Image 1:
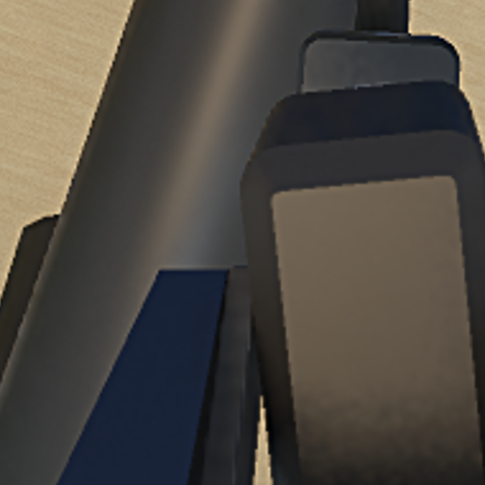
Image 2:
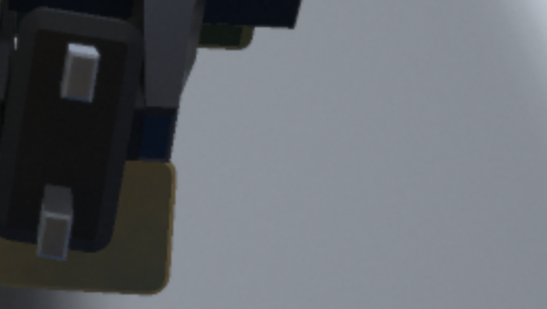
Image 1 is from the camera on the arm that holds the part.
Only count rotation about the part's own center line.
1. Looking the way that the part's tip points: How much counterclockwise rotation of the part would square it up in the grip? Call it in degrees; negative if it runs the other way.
-6
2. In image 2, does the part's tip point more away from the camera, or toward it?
toward
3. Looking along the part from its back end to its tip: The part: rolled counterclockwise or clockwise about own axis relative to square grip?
counterclockwise
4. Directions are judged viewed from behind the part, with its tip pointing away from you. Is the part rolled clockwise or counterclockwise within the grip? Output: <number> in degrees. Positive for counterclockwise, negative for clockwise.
+6
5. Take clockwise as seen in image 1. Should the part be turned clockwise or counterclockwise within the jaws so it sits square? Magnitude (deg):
clockwise, 6°
